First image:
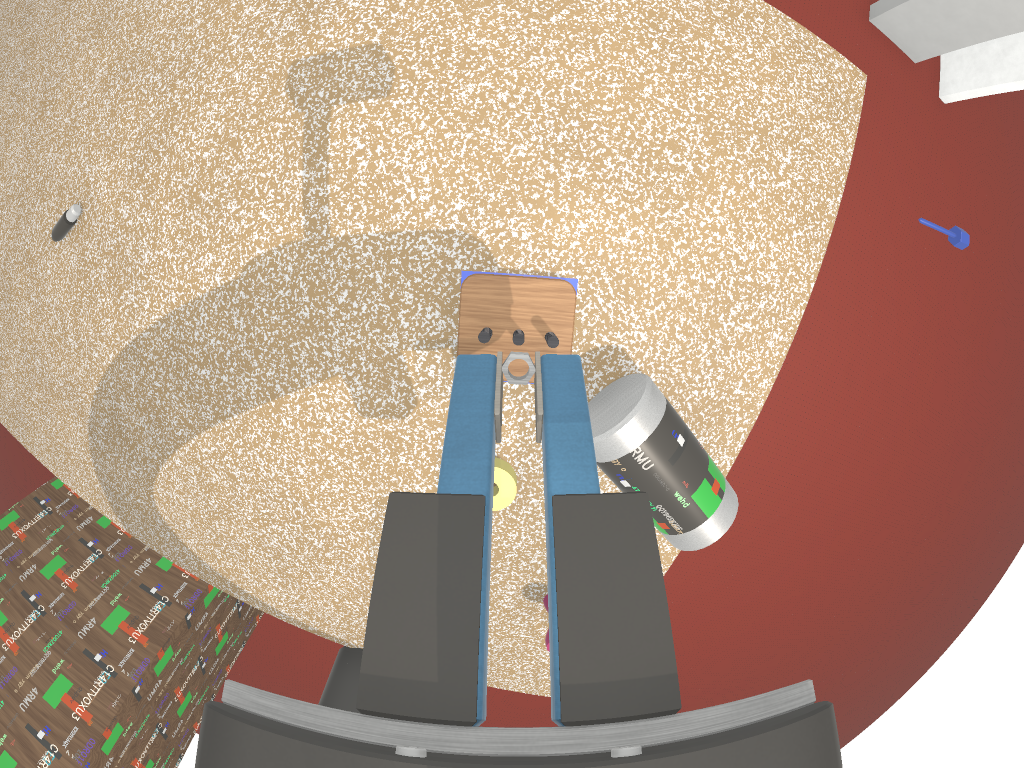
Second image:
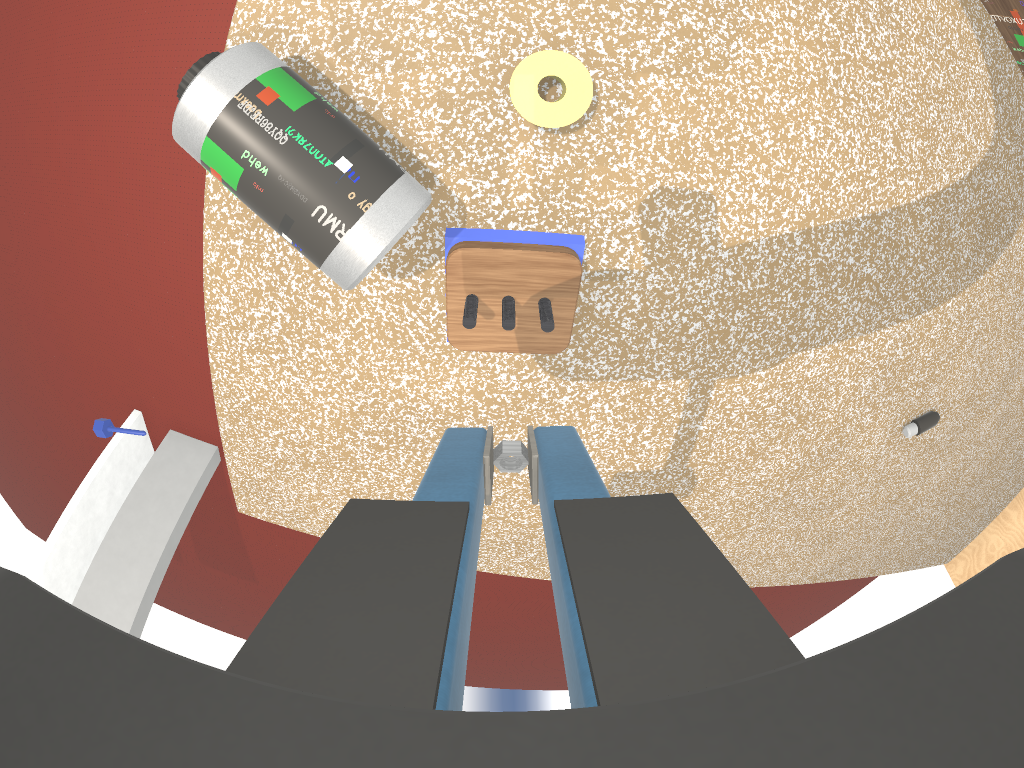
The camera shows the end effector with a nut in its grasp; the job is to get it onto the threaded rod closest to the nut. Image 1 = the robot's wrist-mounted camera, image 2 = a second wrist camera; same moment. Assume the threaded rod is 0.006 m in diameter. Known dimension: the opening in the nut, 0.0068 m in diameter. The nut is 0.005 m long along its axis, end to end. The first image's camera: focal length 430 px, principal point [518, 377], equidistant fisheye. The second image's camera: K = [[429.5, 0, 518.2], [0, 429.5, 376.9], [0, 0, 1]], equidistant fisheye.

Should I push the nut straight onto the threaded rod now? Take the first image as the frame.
Yes. It's lined up and straight, so slide it straight on.
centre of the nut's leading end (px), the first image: [518, 366]
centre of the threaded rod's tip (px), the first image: [518, 339]
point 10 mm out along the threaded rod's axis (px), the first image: [518, 342]
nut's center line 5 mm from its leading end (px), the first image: [518, 369]
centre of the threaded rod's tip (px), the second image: [508, 325]
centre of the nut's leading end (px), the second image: [510, 449]
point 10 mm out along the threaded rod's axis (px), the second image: [508, 339]
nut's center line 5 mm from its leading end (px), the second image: [511, 462]
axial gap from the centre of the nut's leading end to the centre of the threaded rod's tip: 66.9 mm
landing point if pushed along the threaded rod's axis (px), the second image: [508, 325]
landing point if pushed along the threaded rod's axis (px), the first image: [518, 339]
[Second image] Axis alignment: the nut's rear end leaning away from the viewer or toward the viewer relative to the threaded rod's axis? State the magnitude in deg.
0 deg
